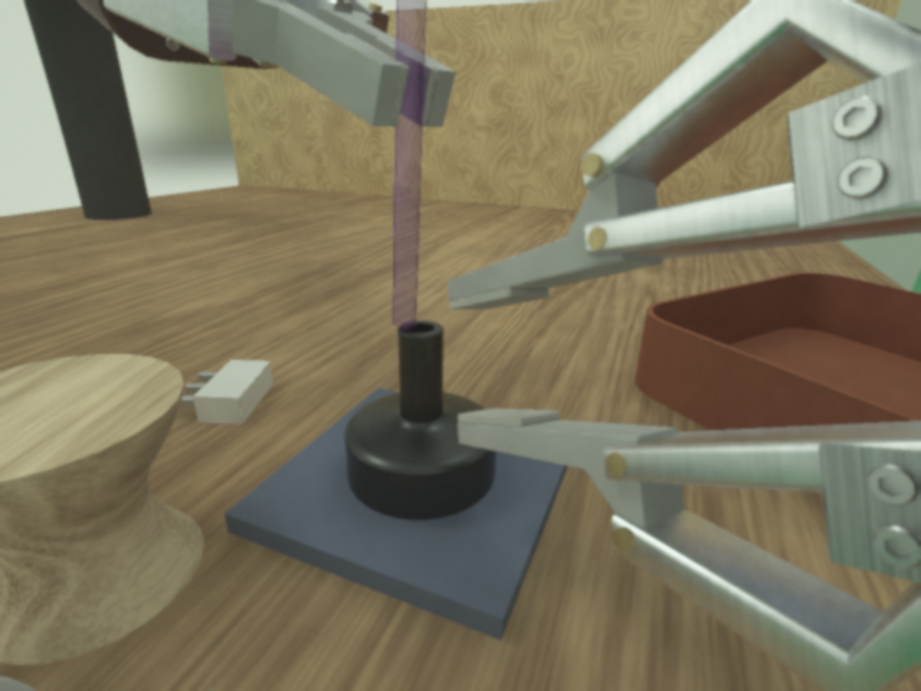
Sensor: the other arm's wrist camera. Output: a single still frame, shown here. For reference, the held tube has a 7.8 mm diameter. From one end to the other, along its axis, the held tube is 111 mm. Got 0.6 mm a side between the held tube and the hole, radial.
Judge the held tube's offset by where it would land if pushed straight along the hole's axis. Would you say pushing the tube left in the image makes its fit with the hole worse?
Yes
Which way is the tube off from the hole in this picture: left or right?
left
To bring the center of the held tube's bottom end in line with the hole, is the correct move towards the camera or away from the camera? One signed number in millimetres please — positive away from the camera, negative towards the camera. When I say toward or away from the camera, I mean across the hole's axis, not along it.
-1.4
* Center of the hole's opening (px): x=420, y=327
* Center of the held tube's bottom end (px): x=404, y=323
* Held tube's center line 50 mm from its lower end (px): x=408, y=158
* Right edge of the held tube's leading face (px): x=416, y=323
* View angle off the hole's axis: 69°
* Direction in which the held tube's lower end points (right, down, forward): [-0.07, 0.90, 0.43]
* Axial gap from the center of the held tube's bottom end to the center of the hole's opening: 1.1 mm
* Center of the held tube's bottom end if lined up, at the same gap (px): x=420, y=324
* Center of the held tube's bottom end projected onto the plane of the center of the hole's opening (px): x=404, y=326
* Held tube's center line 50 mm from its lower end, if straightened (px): x=400, y=157
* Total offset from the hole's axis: 5.3 mm
